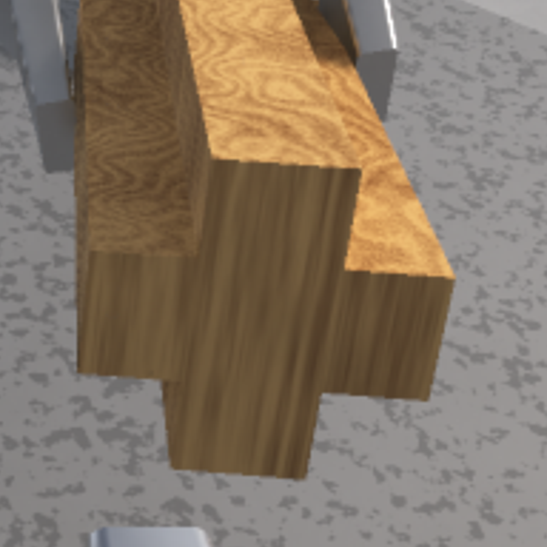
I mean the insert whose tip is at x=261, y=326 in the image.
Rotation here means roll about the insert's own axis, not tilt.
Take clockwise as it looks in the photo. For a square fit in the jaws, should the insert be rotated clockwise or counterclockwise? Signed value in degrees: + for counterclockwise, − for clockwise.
12.3
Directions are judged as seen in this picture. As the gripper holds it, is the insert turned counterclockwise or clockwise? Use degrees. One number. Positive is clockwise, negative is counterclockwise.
12.3
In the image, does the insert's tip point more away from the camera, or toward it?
Toward
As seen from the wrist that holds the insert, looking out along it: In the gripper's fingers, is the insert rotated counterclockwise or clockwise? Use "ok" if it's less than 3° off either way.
Counterclockwise
